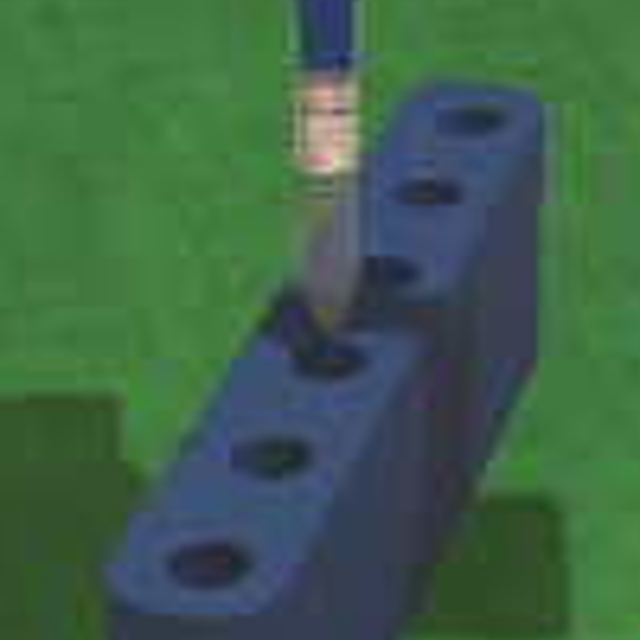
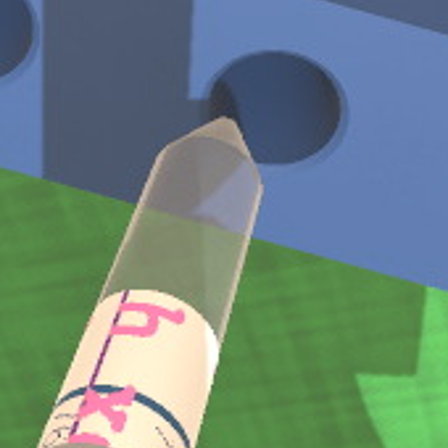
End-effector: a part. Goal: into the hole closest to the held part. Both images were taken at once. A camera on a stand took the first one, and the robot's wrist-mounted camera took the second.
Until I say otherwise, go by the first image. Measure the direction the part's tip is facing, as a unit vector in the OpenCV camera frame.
[0.00, 0.98, 0.22]
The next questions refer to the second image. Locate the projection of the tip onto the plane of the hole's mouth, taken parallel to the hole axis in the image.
(226, 112)
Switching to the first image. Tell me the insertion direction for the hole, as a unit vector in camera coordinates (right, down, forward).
[0.00, 0.93, 0.36]
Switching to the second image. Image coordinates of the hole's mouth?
(273, 114)
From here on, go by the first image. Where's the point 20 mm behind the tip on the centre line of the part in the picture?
(328, 224)
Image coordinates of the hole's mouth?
(327, 357)
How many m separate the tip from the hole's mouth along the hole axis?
0.0031 m
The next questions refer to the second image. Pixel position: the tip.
(225, 128)
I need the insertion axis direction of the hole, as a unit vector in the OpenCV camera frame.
[0.12, -0.44, 0.89]
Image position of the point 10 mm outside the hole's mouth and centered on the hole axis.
(273, 170)
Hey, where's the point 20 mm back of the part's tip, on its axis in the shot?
(183, 251)
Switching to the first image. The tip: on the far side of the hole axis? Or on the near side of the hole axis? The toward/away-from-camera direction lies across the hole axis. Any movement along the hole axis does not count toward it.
Far side
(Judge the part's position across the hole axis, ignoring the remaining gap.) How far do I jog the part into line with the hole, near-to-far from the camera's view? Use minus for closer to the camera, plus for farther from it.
-4.9 mm
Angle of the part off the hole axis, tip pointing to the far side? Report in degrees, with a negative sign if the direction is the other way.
-9
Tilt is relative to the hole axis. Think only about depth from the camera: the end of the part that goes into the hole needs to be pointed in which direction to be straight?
Away from the camera
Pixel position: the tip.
(328, 328)
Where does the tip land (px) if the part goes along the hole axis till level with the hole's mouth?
(328, 343)
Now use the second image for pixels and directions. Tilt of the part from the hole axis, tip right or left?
Right
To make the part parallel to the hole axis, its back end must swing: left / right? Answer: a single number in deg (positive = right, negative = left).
9
